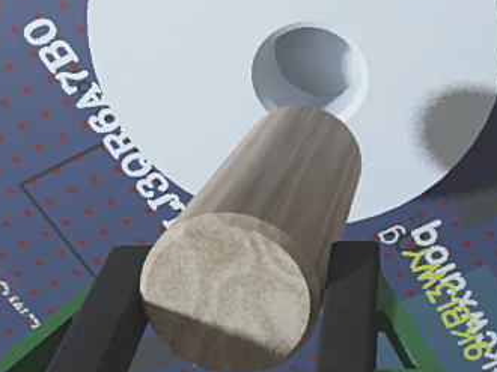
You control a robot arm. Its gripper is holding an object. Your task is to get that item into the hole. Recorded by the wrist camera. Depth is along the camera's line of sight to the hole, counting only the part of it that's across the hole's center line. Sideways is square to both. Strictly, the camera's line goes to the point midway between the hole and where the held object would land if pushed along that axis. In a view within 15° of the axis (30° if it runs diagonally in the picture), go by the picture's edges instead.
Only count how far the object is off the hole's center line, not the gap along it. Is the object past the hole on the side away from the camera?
Yes
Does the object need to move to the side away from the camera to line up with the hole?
No
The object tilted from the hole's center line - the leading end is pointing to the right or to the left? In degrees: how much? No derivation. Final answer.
Right, 4.6°
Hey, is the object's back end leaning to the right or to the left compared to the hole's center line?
Left
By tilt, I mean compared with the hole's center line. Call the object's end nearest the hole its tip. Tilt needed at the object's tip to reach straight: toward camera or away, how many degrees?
Toward, 4.0°
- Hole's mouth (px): (310, 77)
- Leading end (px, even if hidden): (303, 160)
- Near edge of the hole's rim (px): (326, 32)
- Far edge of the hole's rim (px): (294, 120)
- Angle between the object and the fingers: 16.6°
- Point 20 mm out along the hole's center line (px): (297, 108)
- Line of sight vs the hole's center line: 22.9°
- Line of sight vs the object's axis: 26.0°
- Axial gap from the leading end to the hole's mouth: 0.0305 m
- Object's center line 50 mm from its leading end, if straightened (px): (248, 325)
